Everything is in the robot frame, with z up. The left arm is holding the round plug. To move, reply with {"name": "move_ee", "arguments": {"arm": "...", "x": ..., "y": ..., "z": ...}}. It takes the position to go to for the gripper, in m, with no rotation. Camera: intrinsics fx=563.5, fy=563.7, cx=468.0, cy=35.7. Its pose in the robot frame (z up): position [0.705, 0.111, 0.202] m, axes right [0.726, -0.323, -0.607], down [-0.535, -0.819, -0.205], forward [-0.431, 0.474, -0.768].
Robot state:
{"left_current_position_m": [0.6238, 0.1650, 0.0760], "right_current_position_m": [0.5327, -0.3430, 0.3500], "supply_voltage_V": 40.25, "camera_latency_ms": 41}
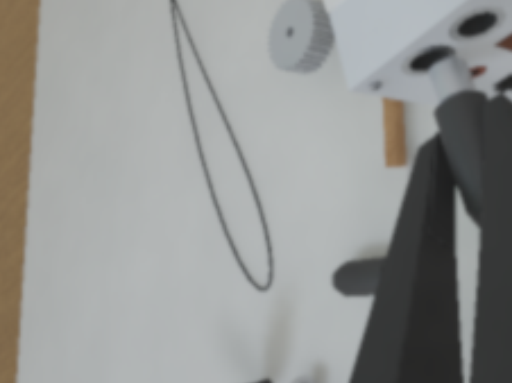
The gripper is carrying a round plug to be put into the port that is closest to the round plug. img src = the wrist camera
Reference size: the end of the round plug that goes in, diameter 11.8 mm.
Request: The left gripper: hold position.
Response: {"name": "move_ee", "arguments": {"arm": "left", "x": 0.6238, "y": 0.1650, "z": 0.0760}}

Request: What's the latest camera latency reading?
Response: 41 ms
